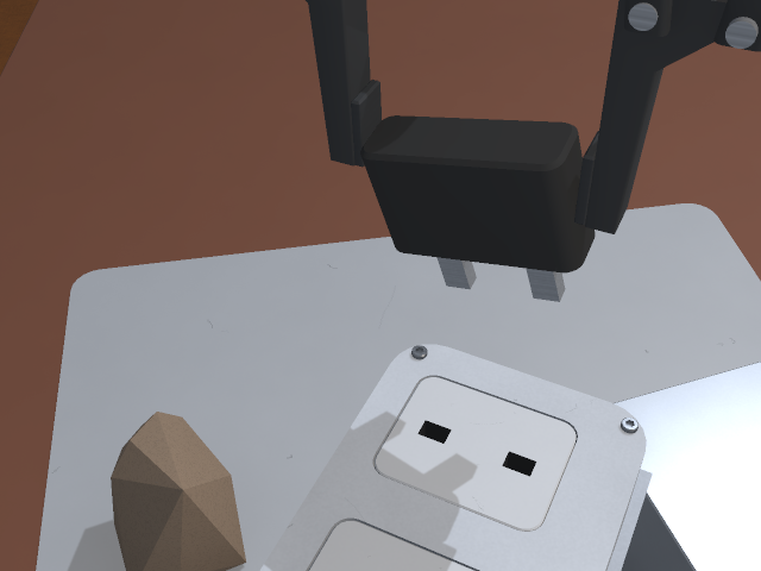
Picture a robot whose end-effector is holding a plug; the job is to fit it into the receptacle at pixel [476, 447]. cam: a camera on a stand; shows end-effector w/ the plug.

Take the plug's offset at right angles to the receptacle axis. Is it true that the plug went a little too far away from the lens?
Yes
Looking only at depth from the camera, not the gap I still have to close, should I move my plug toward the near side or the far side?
Toward the near side.
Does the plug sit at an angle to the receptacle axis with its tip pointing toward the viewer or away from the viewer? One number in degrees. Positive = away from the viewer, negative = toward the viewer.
3
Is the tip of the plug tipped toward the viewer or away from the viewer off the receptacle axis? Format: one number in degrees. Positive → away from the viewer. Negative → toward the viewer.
3
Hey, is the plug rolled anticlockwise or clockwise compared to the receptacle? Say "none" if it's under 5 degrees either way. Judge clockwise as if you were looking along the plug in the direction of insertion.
none
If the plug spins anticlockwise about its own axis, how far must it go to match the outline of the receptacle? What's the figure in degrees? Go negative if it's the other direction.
0
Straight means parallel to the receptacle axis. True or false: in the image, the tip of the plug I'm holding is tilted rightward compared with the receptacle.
True
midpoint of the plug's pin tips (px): [504, 289]
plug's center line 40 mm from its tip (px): [467, 153]
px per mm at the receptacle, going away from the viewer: 3.4
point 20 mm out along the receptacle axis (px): [481, 394]
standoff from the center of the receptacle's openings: 3.34 cm
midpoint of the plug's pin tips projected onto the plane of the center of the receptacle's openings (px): [494, 382]
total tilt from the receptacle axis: 15 degrees
